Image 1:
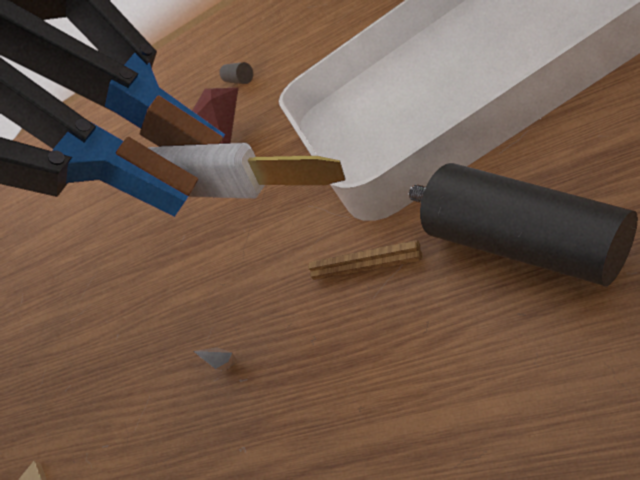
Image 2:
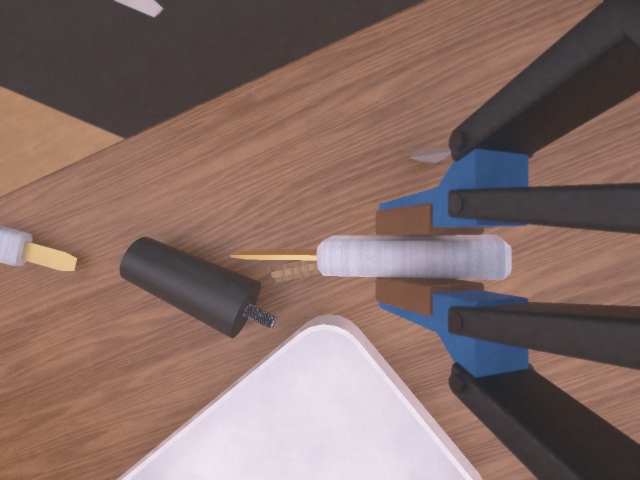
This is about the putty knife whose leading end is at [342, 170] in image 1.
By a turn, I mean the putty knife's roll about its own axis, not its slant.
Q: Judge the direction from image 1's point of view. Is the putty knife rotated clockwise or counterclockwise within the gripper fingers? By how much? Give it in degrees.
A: clockwise, 8°
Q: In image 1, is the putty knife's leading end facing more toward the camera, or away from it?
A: toward
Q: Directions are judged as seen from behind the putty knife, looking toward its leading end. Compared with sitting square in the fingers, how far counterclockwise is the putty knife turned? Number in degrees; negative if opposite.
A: 8
